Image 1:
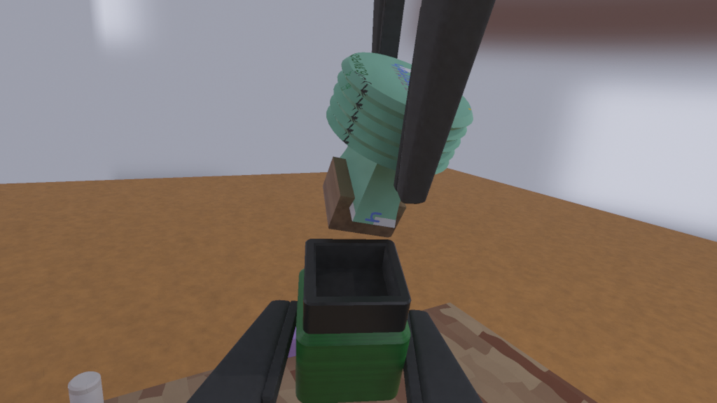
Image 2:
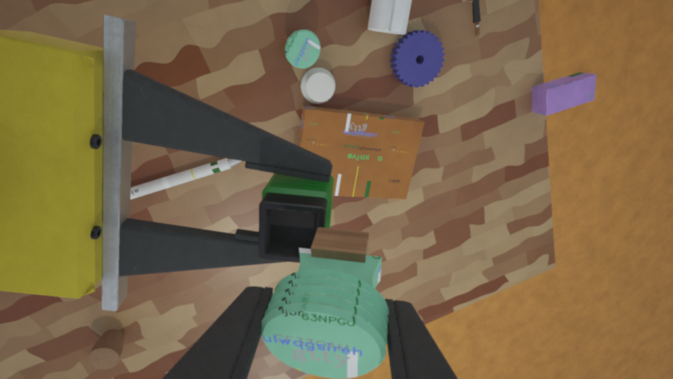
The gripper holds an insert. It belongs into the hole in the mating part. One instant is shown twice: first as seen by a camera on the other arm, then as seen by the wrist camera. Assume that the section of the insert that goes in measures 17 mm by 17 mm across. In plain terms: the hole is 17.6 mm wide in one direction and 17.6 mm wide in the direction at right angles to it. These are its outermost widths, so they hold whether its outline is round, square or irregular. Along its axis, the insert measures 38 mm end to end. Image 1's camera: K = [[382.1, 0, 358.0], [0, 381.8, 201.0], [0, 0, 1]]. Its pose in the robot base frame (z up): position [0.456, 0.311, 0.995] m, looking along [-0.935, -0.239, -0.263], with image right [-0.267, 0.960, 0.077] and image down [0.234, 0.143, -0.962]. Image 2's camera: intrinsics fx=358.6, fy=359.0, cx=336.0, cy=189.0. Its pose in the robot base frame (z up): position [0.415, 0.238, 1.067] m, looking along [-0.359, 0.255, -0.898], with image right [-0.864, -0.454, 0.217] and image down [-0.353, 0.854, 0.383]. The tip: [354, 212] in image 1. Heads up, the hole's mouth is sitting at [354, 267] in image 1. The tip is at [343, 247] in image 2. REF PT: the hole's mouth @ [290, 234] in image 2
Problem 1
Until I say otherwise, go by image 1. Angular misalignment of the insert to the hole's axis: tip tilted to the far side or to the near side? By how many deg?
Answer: 5° to the far side

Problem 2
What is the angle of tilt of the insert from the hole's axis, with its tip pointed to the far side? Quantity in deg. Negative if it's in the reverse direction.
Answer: 5

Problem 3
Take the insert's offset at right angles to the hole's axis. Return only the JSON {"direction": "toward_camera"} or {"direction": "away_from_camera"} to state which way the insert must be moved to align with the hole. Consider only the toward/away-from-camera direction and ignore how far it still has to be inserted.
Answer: {"direction": "toward_camera"}

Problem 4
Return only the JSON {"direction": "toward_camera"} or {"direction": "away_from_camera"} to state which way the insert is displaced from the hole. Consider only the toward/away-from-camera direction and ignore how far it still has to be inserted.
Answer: {"direction": "away_from_camera"}

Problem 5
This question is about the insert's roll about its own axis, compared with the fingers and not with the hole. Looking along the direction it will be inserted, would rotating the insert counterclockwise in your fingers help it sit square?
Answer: No

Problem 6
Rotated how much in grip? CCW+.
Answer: +6°

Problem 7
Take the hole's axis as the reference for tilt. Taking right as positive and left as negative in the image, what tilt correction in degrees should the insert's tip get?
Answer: 14°

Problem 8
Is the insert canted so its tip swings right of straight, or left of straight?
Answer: Left

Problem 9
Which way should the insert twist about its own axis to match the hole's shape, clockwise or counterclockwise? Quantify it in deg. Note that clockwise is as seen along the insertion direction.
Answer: 5° clockwise
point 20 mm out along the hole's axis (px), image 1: [362, 191]
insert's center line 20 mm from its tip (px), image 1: [381, 150]
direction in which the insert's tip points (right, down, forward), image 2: [0.18, -0.54, 0.82]
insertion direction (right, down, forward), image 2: [0.04, -0.35, 0.94]
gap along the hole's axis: 3 mm
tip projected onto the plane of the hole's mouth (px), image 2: [343, 243]
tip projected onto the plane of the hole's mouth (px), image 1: [353, 222]

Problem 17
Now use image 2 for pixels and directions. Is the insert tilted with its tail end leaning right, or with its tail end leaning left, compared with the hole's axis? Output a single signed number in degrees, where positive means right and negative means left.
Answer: -5

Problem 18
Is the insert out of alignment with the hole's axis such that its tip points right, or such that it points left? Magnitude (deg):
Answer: 5° right

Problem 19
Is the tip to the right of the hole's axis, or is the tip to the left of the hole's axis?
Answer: right
